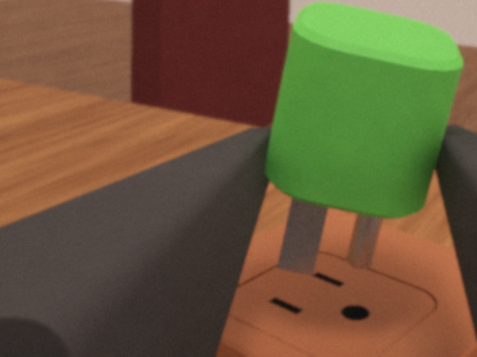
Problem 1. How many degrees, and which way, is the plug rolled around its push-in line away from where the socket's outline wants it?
35° counterclockwise.

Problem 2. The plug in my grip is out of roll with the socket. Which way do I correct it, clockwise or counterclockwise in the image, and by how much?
Clockwise, by 35°.

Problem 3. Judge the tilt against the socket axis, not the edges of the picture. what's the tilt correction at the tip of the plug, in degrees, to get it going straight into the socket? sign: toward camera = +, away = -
+5°

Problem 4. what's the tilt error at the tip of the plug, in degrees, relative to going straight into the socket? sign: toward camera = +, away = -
-5°

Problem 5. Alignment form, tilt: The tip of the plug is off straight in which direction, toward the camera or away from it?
The tip is off straight by 5° away from the camera.

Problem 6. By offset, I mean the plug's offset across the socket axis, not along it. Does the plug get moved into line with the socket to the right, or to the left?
right

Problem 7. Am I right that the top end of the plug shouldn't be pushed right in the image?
Yes

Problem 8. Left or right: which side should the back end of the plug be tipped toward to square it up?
Left

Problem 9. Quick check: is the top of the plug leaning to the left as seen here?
No.

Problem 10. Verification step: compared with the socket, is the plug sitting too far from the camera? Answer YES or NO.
NO
